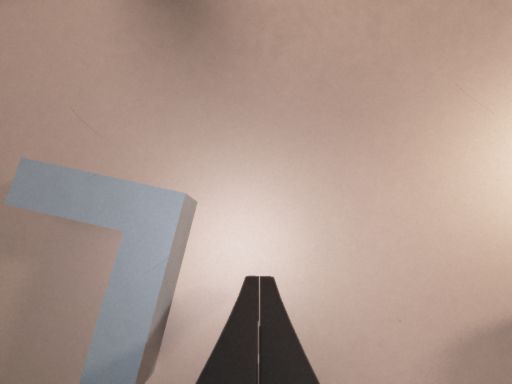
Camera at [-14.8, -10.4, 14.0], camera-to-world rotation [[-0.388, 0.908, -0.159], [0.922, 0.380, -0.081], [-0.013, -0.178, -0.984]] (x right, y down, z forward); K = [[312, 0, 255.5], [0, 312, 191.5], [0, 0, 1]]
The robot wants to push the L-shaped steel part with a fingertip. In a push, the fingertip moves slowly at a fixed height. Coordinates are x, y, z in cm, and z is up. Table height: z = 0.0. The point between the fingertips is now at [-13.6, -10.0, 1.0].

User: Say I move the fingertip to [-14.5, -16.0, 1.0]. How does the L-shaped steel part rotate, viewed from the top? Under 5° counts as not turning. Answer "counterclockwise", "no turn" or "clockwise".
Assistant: counterclockwise

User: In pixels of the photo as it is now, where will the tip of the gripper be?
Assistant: [137, 202]

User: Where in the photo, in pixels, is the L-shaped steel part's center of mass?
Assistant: [122, 247]

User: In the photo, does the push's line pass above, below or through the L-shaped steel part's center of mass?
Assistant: Above it
